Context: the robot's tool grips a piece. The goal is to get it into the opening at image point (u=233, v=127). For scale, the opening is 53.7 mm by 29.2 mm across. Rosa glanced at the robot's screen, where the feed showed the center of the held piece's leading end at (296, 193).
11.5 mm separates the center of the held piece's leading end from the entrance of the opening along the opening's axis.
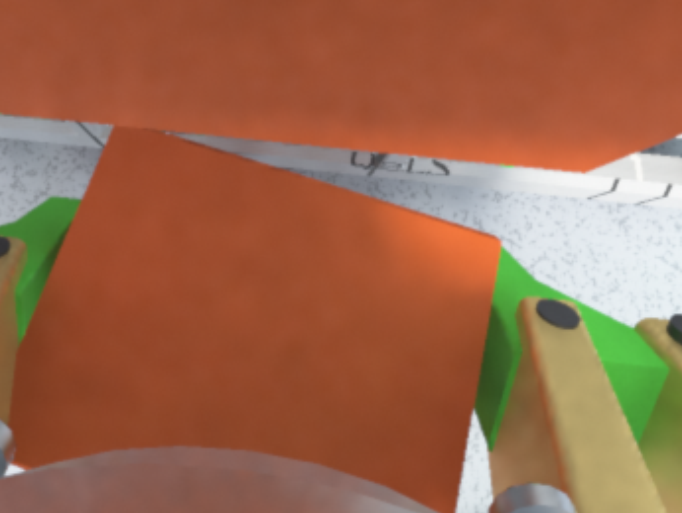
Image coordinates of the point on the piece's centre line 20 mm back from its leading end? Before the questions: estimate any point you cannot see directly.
(256, 324)
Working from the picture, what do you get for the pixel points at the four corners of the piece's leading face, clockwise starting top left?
(122, 118), (495, 235), (434, 252), (158, 164)
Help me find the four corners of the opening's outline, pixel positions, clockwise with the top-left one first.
(53, 81), (409, 116), (372, 163), (105, 135)
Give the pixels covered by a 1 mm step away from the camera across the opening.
1.7
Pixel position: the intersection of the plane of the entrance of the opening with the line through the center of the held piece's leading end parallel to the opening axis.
(302, 123)
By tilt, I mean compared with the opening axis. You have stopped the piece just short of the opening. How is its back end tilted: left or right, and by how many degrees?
Left, 12°
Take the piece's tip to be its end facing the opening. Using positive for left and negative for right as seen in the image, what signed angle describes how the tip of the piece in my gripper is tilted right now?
-12°
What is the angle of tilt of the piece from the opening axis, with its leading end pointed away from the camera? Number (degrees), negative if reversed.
-1
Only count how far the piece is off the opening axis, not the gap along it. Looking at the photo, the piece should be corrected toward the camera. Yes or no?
No
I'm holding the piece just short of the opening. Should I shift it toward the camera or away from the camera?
I should shift it away from the camera.
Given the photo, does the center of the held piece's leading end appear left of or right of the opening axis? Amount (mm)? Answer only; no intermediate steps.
11.4 mm right
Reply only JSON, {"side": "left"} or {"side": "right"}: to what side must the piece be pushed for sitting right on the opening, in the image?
{"side": "left"}
